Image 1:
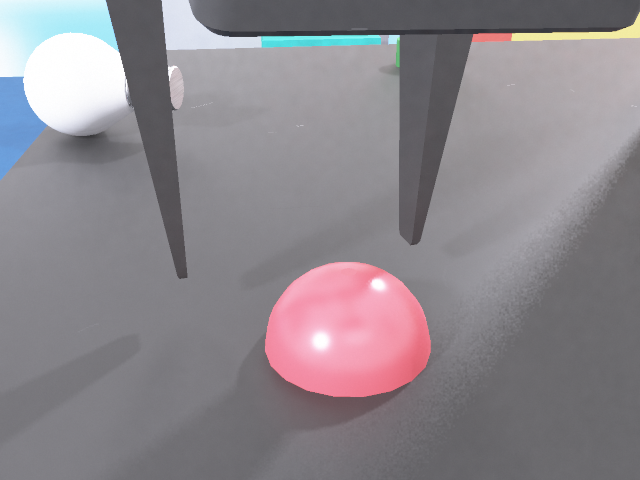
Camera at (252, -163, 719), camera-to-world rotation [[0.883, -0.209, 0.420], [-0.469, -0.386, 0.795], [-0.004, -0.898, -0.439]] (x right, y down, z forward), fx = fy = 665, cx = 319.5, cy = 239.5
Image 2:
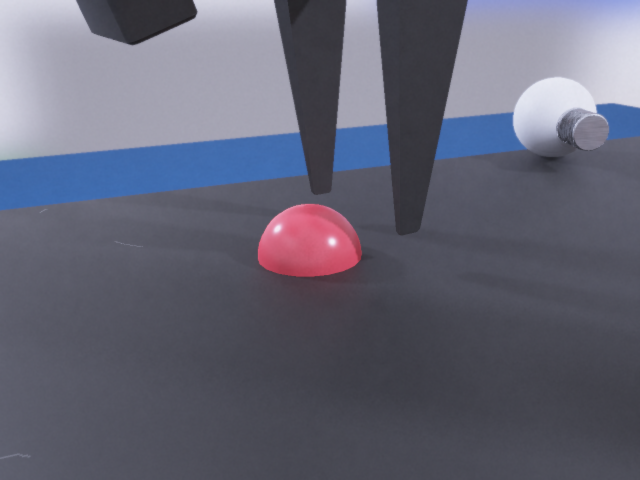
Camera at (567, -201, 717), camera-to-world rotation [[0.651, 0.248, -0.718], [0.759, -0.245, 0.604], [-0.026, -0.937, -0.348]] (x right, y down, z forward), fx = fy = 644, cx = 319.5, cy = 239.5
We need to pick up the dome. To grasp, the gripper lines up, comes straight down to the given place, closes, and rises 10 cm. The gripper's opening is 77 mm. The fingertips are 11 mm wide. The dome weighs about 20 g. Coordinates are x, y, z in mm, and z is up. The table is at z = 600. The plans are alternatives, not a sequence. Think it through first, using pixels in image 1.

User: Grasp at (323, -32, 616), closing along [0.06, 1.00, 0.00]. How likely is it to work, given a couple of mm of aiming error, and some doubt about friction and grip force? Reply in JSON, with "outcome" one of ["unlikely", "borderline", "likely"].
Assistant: Open fingertips: (273, 277) and (398, 432)
Their height above the table: 16 mm
Way in: clear.
The fingers overlap it by 7 mm from their tips.
They meet a corner or a slope.
That's too steep for friction to hold.
Answer: {"outcome": "unlikely"}

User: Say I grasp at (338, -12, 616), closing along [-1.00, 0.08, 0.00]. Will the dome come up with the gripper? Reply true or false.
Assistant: Open fingertips: (215, 321) and (447, 268)
Their height above the table: 16 mm
Way in: clear.
The fingers overlap it by 9 mm from their tips.
They meet a corner or a slope.
That's too steep for friction to hold.
Answer: false
